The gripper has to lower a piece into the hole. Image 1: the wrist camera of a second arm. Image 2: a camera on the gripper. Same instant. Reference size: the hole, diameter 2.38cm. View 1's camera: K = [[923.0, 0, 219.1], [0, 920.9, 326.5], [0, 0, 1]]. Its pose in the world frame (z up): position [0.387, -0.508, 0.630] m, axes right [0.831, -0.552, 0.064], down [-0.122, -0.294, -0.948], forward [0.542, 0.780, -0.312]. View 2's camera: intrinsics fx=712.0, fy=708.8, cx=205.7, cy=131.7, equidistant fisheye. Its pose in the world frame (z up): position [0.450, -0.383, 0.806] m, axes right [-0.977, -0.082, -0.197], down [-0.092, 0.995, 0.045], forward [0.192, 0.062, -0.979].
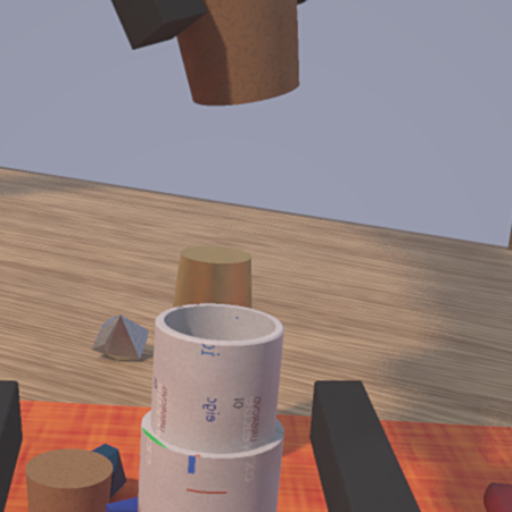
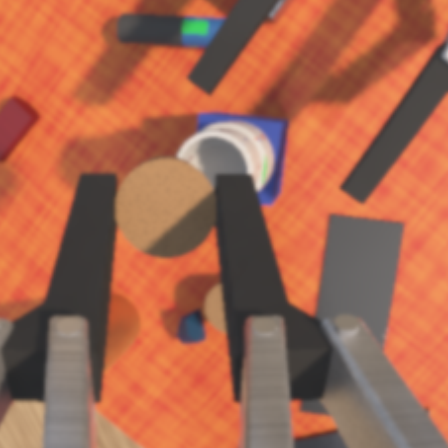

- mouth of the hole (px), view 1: (219, 322)
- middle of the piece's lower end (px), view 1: (245, 91)
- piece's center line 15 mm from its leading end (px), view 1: (234, 14)
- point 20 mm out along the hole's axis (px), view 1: (226, 229)
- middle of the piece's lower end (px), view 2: (166, 194)
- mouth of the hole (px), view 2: (213, 171)
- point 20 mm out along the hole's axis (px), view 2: (201, 177)
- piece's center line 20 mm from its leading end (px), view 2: (166, 207)
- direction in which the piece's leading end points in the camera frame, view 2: [-0.06, -0.07, 1.00]
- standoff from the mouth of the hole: 47.5 mm
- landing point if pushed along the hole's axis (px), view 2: (201, 176)
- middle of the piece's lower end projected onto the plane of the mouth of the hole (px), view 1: (229, 317)
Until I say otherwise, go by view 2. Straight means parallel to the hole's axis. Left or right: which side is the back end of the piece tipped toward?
Right
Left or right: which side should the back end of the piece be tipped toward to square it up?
Left
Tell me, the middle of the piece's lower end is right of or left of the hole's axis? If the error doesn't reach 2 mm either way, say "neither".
left
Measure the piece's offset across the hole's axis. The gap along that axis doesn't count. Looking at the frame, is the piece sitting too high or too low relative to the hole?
Too low
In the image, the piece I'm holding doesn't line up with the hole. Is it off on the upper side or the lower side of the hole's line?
lower
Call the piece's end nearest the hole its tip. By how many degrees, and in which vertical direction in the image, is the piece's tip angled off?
2° up
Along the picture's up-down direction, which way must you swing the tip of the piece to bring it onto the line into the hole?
Downward
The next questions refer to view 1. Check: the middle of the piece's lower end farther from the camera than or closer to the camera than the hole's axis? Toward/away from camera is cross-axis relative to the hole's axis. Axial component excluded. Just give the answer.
farther
